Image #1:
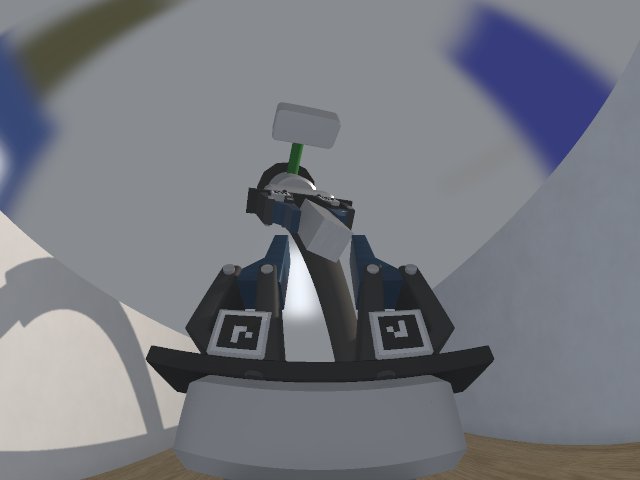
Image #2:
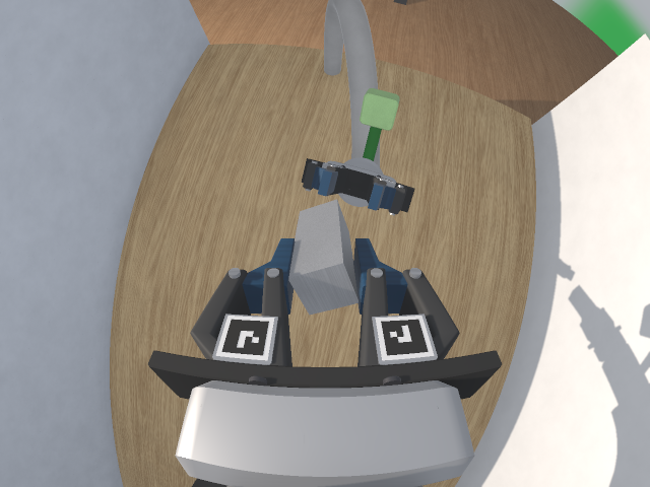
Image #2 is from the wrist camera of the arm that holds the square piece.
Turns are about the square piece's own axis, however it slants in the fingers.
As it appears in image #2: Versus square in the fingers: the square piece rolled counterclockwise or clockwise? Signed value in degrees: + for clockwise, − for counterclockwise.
-20
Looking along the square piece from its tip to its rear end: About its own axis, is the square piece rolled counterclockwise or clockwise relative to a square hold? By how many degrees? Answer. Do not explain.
20 degrees clockwise
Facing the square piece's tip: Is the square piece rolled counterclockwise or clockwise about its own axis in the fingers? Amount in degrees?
20 degrees clockwise
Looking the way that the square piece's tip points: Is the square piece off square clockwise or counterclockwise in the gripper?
Counterclockwise
